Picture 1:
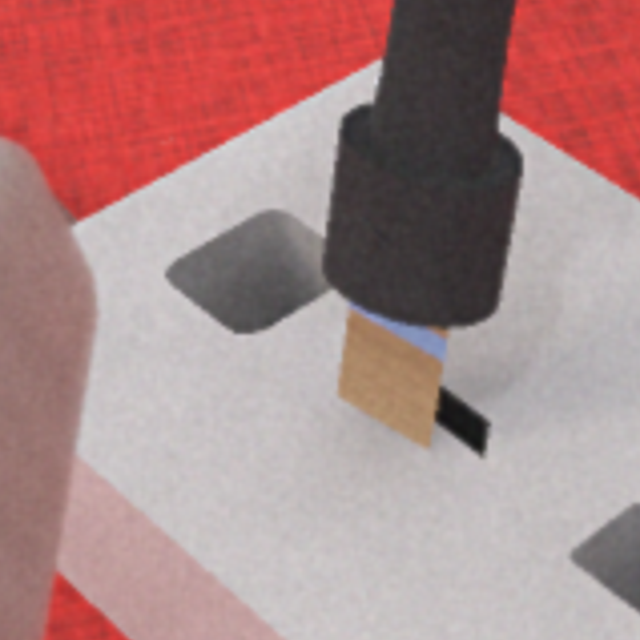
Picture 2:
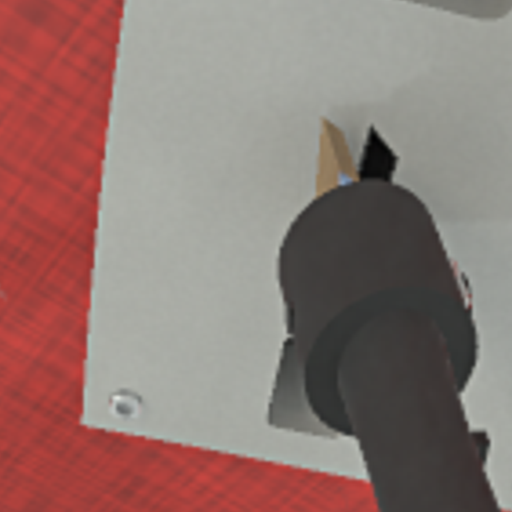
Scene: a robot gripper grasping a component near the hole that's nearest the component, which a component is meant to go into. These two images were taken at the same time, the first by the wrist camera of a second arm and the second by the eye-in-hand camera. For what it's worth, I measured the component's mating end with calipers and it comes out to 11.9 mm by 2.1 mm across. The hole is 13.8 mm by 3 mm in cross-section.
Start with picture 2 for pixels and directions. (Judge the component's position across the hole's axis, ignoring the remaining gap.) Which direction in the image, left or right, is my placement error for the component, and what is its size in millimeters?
Left, 4.7 mm
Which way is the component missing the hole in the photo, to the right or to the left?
It's missing it to the left.
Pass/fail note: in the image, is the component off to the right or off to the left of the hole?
Off to the left
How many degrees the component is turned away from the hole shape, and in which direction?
8° counterclockwise
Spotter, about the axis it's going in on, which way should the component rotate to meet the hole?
Clockwise
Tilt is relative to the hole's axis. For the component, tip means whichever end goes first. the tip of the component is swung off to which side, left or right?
left
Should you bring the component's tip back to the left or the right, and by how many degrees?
The right, 17°
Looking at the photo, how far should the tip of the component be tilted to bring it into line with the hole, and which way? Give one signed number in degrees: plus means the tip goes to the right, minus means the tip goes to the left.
17°
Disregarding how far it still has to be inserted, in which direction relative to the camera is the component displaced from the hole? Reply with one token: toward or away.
toward
